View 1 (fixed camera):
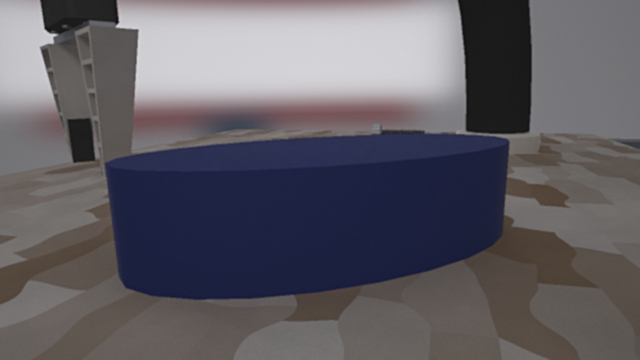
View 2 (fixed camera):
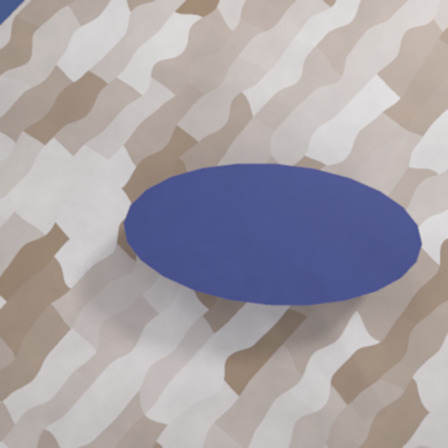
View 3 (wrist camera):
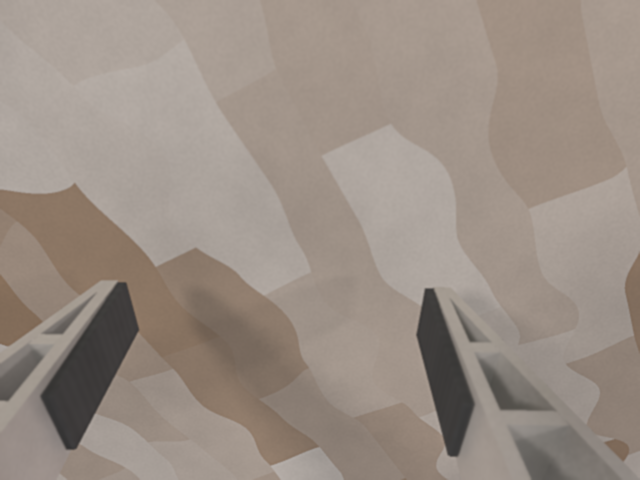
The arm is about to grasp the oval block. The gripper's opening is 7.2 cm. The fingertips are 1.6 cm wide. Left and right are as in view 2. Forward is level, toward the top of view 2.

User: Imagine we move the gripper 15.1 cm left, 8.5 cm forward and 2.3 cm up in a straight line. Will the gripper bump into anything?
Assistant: No.
